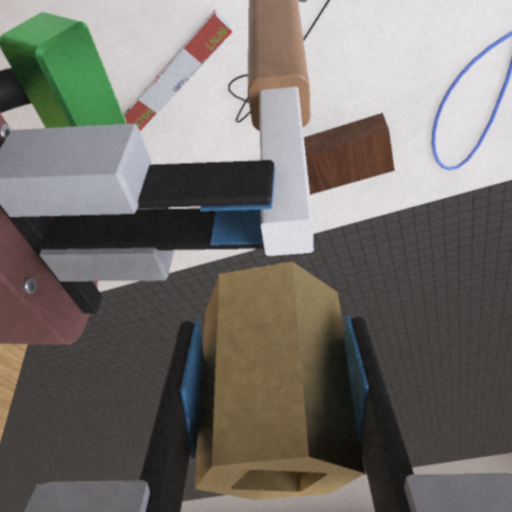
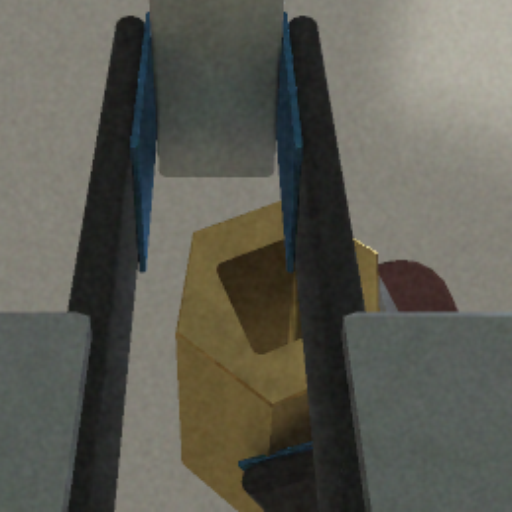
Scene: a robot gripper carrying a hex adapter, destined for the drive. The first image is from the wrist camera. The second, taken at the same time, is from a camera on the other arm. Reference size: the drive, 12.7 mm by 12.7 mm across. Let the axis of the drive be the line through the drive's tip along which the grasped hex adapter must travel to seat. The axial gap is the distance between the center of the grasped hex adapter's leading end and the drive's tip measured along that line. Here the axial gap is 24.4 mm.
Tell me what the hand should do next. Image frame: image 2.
Roll the hex adapter 22.6° counterclockwise, as seen from its back end. Shift the hex adapter 8 mm left and 4 mm away from the camera. Then guide it straight on.
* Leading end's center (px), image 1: (269, 301)
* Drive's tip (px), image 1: (288, 238)
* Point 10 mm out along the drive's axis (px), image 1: (290, 269)
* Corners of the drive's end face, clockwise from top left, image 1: (260, 223), (312, 219), (313, 252), (265, 255)
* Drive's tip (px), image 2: (216, 132)
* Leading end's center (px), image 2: (281, 290)
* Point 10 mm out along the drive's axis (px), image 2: (216, 188)
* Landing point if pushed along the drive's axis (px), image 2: (290, 163)
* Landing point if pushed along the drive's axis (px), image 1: (267, 217)
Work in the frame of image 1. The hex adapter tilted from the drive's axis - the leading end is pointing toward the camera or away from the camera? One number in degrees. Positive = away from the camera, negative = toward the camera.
0.0
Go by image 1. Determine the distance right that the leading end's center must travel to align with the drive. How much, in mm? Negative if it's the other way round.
5
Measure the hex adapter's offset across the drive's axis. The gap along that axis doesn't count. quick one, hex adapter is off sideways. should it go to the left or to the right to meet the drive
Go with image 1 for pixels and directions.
to the right
